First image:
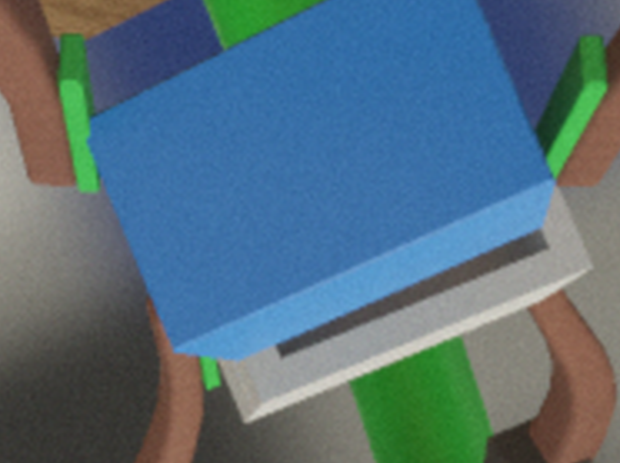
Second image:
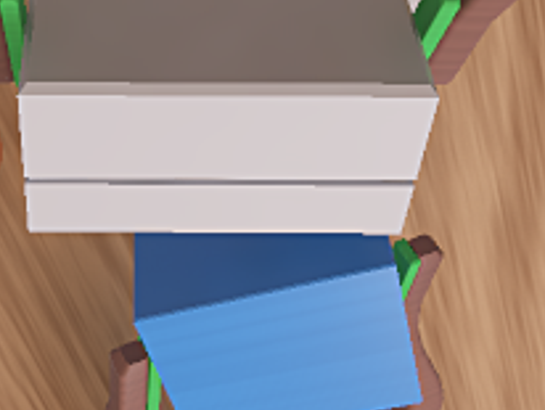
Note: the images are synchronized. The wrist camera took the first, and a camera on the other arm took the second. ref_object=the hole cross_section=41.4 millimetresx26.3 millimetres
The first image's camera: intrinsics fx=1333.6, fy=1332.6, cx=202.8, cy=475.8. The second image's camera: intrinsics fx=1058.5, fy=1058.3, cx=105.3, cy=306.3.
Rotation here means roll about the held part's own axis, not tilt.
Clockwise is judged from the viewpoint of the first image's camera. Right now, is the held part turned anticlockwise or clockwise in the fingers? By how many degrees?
23° anticlockwise
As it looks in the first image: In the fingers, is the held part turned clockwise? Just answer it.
No
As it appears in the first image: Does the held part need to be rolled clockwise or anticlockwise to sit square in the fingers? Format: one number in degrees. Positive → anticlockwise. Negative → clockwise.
-23
